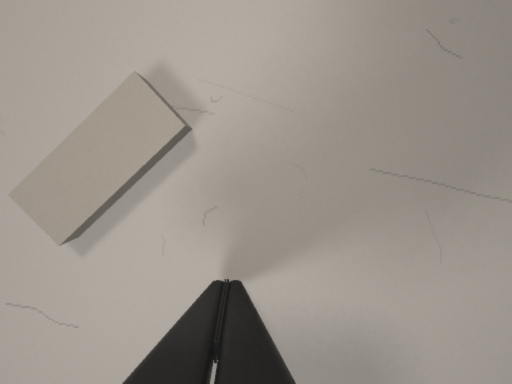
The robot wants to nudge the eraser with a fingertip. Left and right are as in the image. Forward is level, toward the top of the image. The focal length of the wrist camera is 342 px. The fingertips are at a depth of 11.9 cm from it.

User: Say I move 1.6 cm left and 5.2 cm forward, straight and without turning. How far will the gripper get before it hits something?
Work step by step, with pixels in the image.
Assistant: Path of the gripper's tip: (227, 287) to (177, 134)
Height above the table: 0.6 cm to 0.6 cm
After 4.7 cm, a finger hits the eraser at (160, 148).
Answer: About 4.7 cm
